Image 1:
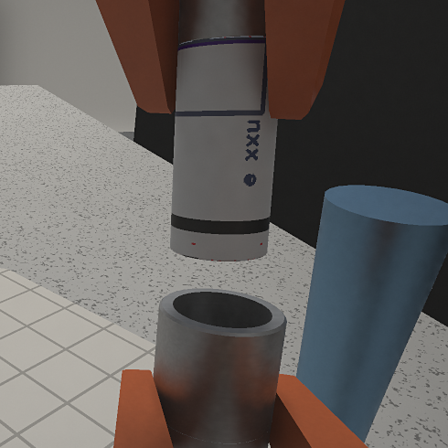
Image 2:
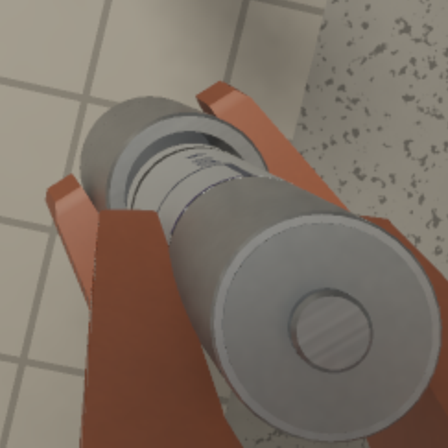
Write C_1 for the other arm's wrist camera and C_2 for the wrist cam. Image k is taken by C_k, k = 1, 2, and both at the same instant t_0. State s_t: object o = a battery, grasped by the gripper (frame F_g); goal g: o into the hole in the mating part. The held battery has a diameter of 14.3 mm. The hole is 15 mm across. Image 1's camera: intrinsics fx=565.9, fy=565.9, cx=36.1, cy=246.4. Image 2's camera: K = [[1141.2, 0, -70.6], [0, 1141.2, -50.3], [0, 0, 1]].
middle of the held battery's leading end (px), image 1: [217, 251]
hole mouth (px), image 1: [221, 308]
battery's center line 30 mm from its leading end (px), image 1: [229, 47]
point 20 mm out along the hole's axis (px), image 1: [236, 182]
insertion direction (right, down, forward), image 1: [-0.02, 0.96, 0.28]
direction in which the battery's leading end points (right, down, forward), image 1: [0.01, 0.98, 0.22]
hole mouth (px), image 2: [190, 197]
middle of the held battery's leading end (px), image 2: [193, 211]
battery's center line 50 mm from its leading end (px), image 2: [327, 327]
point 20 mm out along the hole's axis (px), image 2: [236, 231]
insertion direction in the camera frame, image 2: [0.01, 0.05, 1.00]
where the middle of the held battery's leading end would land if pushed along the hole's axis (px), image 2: [175, 196]
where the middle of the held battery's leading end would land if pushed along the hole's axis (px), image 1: [211, 306]
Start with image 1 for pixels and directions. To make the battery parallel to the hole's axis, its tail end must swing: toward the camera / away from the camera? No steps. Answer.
toward
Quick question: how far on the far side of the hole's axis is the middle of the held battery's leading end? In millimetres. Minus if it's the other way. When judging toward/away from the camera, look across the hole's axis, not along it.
0.4
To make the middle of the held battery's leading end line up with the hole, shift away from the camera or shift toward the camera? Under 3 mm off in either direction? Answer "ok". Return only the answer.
ok
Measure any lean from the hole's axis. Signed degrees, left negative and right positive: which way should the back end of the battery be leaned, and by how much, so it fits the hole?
+3°
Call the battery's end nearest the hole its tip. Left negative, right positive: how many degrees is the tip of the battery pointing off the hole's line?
3°
